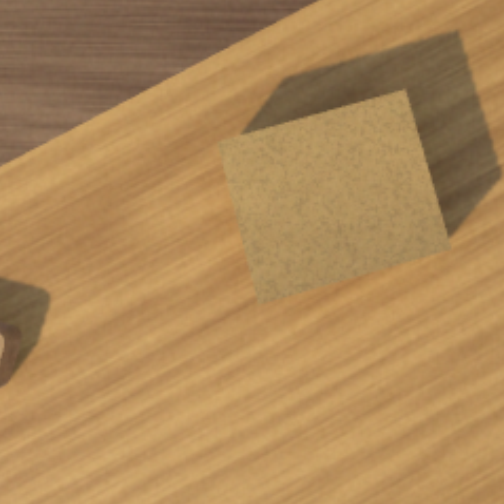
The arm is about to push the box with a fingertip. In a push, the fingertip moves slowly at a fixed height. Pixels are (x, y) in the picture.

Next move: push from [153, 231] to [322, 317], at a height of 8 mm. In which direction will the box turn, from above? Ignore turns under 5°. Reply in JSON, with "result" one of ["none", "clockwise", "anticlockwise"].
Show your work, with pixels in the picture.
In the picture, it goes mostly right.
The center of mass is at [334, 195].
The push's line passes below the center of mass.
Pushing right, below the center of mass, turns it counterclockwise.
Answer: {"result": "anticlockwise"}
